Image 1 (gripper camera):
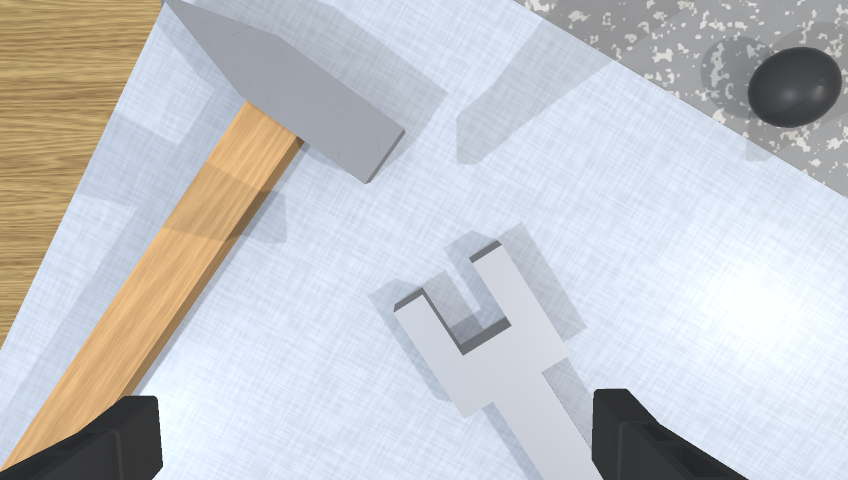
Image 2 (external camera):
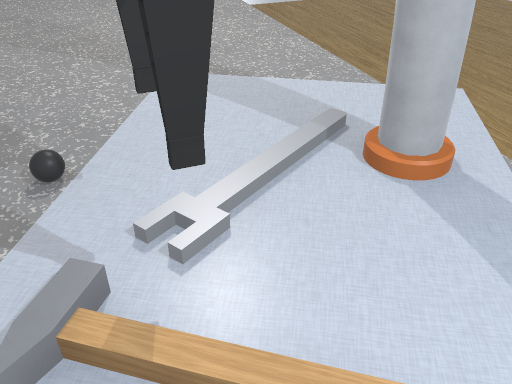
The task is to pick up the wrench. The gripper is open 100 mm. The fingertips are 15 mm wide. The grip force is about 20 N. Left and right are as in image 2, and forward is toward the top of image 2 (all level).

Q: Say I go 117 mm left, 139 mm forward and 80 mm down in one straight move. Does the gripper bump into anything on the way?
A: No
